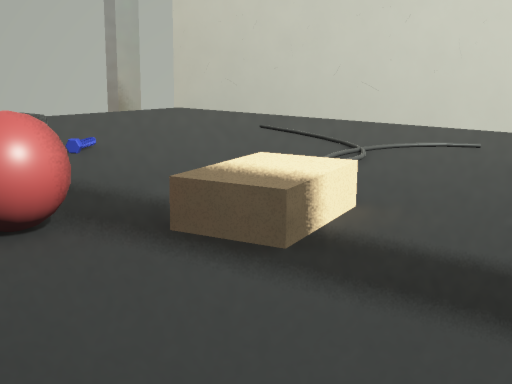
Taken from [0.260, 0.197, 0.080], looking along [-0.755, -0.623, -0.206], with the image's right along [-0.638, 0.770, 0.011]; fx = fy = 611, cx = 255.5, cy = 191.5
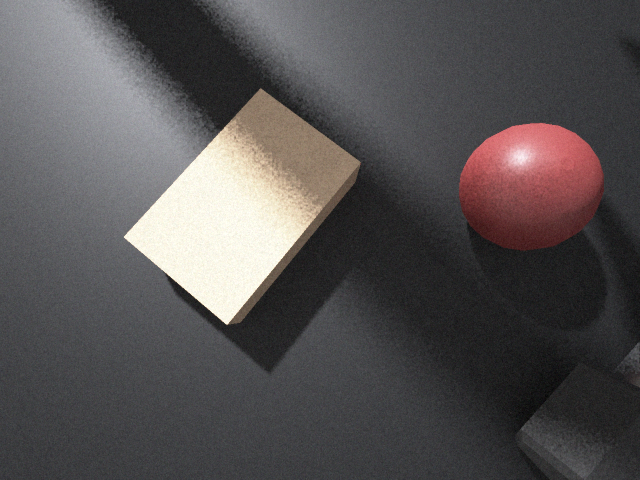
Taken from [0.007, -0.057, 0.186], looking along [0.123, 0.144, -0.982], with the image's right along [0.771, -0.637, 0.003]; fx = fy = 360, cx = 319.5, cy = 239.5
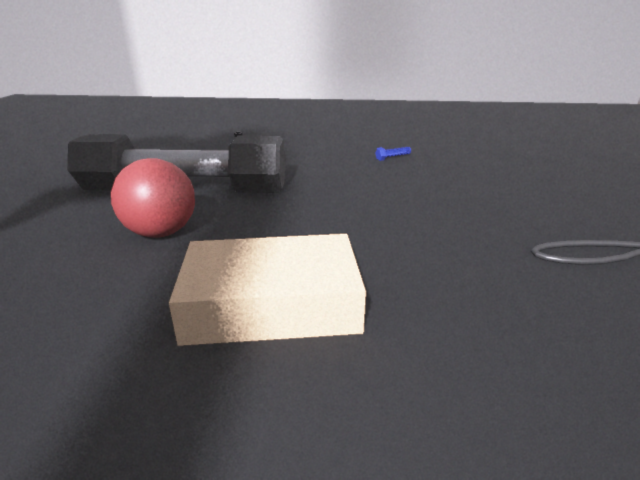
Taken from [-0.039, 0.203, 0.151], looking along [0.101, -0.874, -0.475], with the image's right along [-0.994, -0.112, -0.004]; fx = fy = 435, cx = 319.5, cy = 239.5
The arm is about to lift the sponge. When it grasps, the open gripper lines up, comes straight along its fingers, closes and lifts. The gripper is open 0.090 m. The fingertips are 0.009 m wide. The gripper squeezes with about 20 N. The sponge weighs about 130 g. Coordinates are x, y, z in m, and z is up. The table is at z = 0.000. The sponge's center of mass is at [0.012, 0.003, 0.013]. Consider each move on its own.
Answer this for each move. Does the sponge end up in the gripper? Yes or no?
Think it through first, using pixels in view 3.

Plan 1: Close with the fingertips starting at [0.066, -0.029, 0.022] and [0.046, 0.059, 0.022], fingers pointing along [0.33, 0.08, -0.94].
Open fingertips: [197, 238] and [170, 333]
Their height above the table: 0.022 m
Way in: clear.
The fingers overlap it by 0.006 m from their tips.
Width at the pads: 0.061 m
Once gripped, the pads press on it head-on.
Weight: about 130 g
Center of mass: [270, 284]
The pads can hold that.
Answer: Yes

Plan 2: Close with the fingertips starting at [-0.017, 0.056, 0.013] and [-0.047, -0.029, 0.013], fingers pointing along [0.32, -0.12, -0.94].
Open fingertips: [309, 354] and [377, 261]
Their height above the table: 0.013 m
Way in: clear.
The fingers overlap it by 0.016 m from their tips.
They meet a corner or a slope.
That's too steep for friction to hold.
Answer: No

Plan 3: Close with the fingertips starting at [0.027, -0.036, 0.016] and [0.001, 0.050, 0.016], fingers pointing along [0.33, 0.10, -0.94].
Open fingertips: [261, 245] and [273, 337]
Their height above the table: 0.016 m
Way in: clear.
The fingers overlap it by 0.013 m from their tips.
Width at the pads: 0.062 m
Once gripped, the pads press on it about 5° from head-on.
Weight: about 130 g
Center of mass: [270, 284]
The pads can hold that.
Answer: Yes
